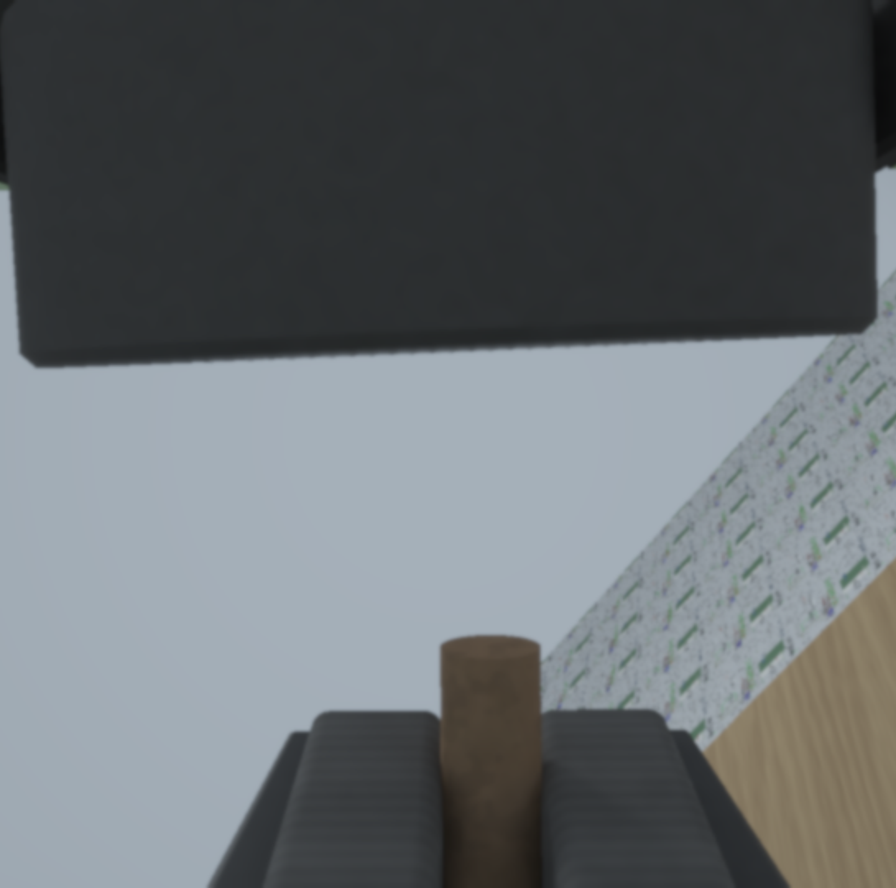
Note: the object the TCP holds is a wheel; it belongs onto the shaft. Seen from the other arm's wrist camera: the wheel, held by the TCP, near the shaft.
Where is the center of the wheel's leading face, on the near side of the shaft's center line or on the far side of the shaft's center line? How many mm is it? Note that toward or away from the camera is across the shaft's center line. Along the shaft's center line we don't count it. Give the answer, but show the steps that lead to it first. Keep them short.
Leading end at [448, 351], shaft at [490, 646]
Gap along the axis ≈ 16.1 mm
Pushed straight on, it lands at [450, 622]
Its miss has a component of 24.1 px to the far side
Scale that way ≈ 4.02 px/mm
Offset = 24.1 / 4.02 = 6.0 mm
So: far side, 6.0 mm

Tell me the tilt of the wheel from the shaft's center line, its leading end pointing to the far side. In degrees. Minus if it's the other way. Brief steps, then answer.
Leading end at [448, 351]
10 mm back along its center line: [441, 179]
If it were straight, that would be at [446, 179]
The difference has a component of 0.1 px to the near side
At about 2.61 px/mm, that's 0.1 / 2.61 = 0.0 mm
Its rear end leans asin(0.0 / 10) = 0° that way
So: 0

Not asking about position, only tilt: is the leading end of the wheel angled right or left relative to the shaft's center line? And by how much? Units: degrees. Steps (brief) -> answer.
Leading end at [448, 351]
10 mm back along its center line: [441, 179]
If it were straight, that would be at [446, 179]
The difference has a component of 5.3 px left
At about 17.16 px/mm, that's 5.3 / 17.16 = 0.3 mm
Its rear end leans asin(0.3 / 10) = 2° that way, so its leading end points right
So: right, 2°

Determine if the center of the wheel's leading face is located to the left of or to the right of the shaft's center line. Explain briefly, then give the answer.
Leading end at [448, 351], shaft at [490, 646]
Gap along the axis ≈ 16.1 mm
Pushed straight on, it lands at [450, 622]
Its miss has a component of 39.1 px left
Scale that way ≈ 17.52 px/mm
Offset = 39.1 / 17.52 = 2.2 mm
So: left

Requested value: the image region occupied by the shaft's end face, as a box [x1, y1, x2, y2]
[440, 634, 540, 658]

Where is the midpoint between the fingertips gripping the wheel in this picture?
[437, 171]

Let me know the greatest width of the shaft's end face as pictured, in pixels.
101 px

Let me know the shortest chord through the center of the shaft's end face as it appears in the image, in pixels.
24 px

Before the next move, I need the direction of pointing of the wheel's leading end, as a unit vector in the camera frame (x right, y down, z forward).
[0.04, 1.00, 0.06]

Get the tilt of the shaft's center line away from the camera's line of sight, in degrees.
76°

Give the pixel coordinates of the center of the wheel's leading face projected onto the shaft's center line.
[487, 350]

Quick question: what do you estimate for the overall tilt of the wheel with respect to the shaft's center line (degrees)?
2°
